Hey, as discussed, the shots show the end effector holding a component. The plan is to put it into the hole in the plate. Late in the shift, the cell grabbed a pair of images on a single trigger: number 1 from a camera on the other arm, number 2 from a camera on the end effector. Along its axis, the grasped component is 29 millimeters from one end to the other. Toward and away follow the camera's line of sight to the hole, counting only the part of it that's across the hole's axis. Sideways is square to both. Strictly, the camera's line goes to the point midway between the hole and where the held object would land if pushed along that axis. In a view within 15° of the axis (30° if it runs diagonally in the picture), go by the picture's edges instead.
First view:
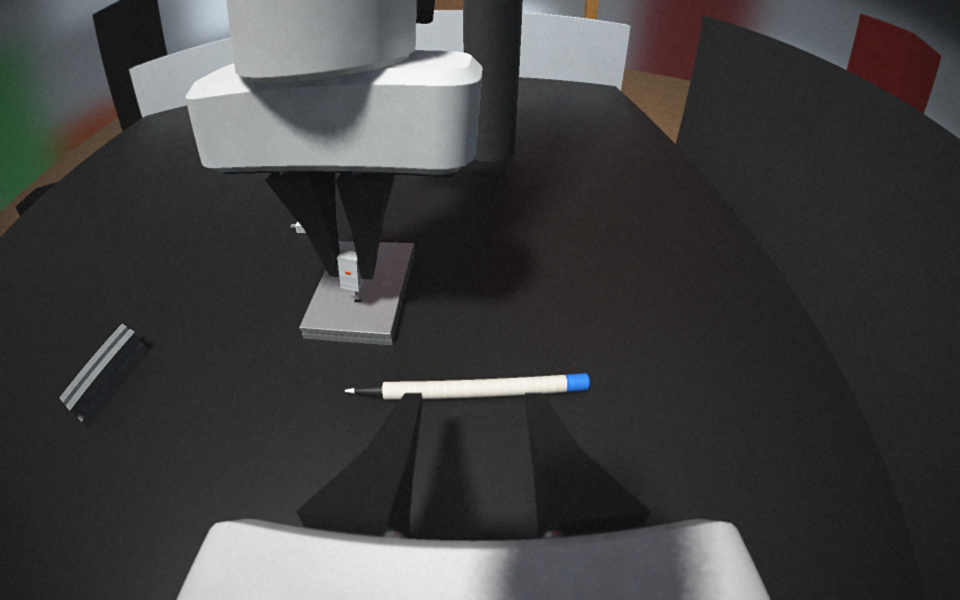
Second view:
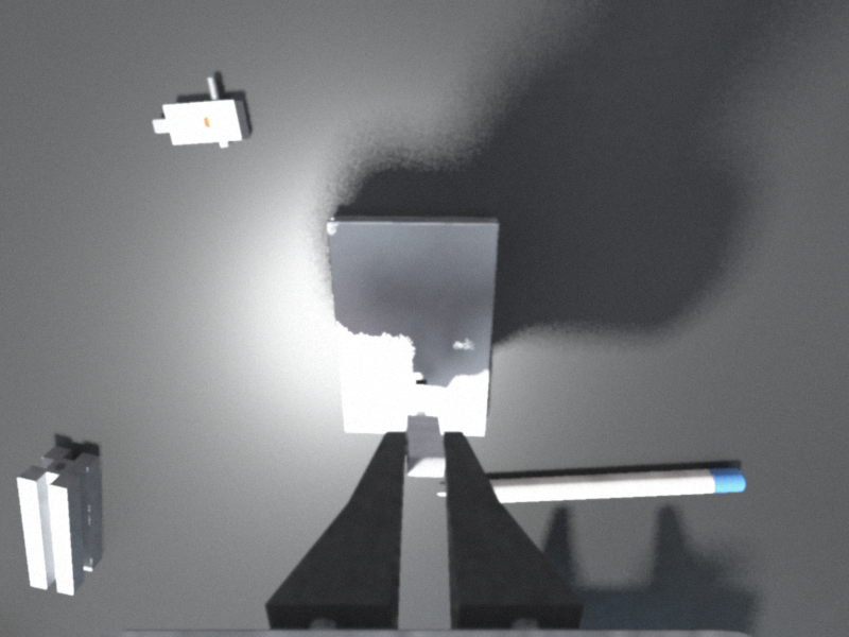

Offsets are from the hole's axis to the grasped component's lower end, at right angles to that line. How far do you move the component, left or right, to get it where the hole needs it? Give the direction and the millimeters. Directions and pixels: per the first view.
2 mm right
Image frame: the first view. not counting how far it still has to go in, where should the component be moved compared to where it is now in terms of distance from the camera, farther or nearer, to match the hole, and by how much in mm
farther, 6 mm
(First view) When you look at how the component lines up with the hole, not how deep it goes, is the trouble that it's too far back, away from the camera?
No
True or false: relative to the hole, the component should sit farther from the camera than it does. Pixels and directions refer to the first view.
True
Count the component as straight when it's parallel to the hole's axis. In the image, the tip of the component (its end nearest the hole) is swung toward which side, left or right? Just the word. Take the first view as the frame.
left
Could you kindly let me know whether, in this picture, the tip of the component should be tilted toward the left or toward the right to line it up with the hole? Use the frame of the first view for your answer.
The tip should be tilted toward the right.
